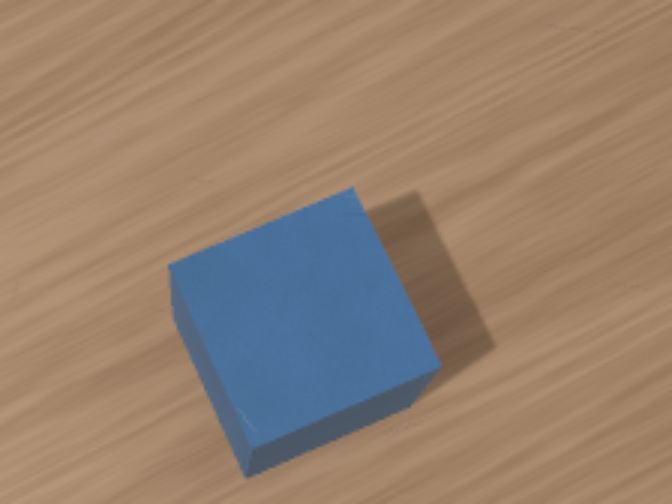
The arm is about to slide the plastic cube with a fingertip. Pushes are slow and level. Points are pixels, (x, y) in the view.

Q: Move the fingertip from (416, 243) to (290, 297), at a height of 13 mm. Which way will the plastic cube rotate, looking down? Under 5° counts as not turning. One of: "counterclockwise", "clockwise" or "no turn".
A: counterclockwise
